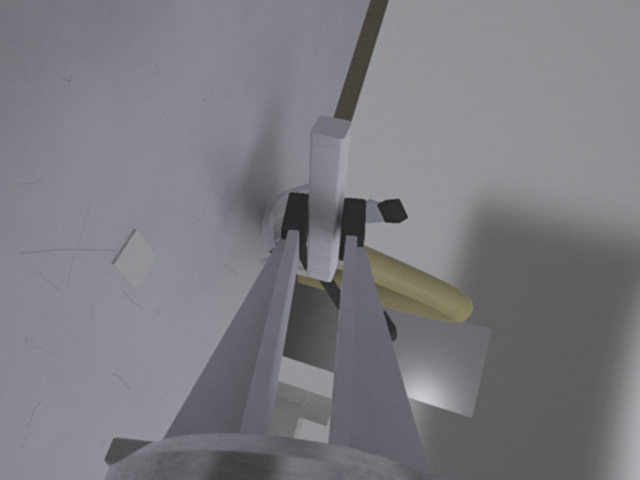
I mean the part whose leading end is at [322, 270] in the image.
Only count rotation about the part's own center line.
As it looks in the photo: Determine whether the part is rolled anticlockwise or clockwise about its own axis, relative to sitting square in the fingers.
Clockwise
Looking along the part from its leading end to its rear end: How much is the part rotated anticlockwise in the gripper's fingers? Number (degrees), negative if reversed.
12
